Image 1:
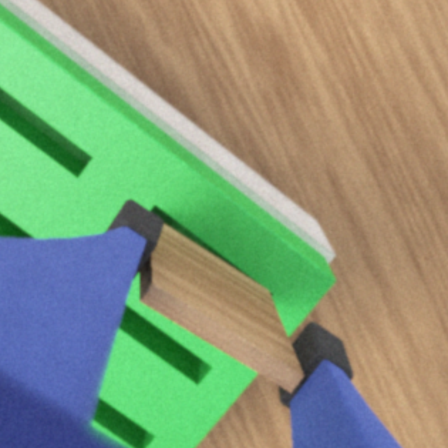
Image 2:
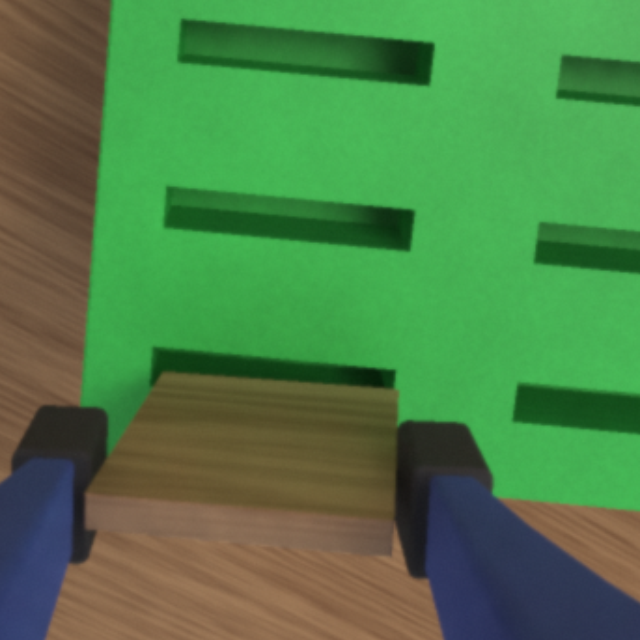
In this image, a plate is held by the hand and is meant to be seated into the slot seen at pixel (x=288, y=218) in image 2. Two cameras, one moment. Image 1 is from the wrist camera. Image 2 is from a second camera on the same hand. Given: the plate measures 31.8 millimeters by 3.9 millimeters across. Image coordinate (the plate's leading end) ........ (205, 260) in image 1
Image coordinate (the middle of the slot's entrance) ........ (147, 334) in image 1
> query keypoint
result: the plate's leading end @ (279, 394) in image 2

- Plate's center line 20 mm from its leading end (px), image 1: (212, 291)
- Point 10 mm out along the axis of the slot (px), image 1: (144, 349)
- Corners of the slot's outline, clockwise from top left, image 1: (95, 282), (213, 367), (198, 385), (81, 301)
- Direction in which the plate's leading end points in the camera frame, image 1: [-0.09, -0.36, 0.93]
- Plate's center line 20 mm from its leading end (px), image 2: (262, 444)
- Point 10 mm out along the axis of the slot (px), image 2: (290, 233)
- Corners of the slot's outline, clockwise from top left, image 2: (166, 185), (415, 209), (410, 251), (162, 228)
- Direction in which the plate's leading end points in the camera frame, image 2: [0.14, -0.15, 0.98]
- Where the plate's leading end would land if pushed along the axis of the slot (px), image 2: (278, 383)
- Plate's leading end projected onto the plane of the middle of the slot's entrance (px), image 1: (205, 255)

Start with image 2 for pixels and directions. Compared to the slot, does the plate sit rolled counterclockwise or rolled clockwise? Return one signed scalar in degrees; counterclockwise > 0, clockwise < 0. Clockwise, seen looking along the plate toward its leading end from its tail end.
+3

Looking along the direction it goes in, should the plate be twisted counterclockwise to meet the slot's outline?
No.

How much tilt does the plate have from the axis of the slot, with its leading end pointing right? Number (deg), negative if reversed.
+6

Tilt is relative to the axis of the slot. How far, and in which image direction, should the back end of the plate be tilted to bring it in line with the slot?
6° to the right

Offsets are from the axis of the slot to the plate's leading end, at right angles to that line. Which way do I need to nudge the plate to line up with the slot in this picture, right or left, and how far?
Right, 1 mm

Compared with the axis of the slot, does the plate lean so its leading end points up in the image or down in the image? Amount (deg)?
1° down

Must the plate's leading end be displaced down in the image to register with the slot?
No

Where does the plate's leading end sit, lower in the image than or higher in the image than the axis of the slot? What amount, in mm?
23 mm lower

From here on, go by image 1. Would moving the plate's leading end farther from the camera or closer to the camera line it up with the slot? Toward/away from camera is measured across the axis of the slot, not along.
Farther

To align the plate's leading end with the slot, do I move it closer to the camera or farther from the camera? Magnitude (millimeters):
21 mm farther
